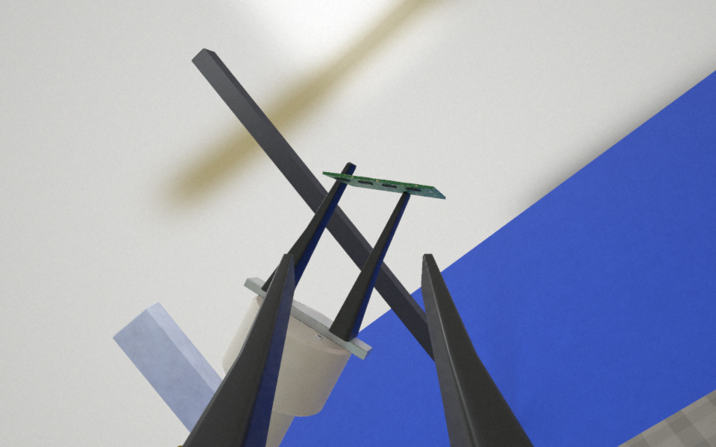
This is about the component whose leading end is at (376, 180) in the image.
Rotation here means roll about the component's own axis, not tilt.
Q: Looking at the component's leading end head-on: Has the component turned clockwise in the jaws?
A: No
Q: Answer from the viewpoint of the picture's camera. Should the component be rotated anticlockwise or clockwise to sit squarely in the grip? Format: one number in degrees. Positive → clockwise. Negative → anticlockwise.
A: 19
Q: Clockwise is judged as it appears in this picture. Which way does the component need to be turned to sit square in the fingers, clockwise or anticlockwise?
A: Clockwise
